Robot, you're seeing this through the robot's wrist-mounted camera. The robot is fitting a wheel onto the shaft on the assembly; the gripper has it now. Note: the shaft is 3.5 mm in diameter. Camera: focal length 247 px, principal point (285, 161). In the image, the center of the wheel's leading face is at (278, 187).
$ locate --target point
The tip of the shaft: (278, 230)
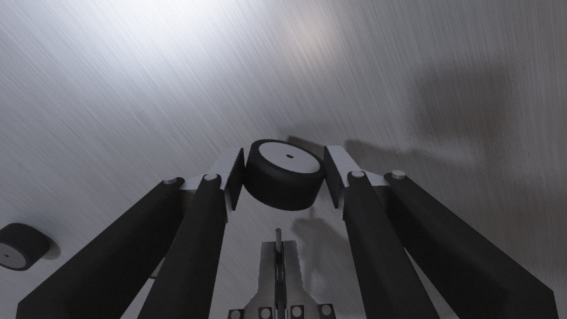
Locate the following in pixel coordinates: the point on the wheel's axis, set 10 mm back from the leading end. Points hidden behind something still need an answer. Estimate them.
(284, 171)
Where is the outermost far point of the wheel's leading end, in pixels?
(277, 170)
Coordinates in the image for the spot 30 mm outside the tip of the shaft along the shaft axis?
(276, 187)
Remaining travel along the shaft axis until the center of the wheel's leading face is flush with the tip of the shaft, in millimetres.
28.1 mm
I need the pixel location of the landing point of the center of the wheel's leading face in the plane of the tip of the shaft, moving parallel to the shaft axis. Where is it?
(280, 226)
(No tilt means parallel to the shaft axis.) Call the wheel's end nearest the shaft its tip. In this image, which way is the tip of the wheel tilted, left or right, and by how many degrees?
Left, 18 degrees
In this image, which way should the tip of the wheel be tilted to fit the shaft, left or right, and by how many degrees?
Right, 18 degrees
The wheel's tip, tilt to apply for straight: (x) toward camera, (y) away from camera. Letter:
y
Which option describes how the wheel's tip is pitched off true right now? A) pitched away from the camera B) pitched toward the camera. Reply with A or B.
B
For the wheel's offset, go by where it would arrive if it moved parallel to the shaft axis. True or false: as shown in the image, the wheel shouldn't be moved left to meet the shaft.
False
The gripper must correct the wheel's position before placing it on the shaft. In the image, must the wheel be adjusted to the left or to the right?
To the left
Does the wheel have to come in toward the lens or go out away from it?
in
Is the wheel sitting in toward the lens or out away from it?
out
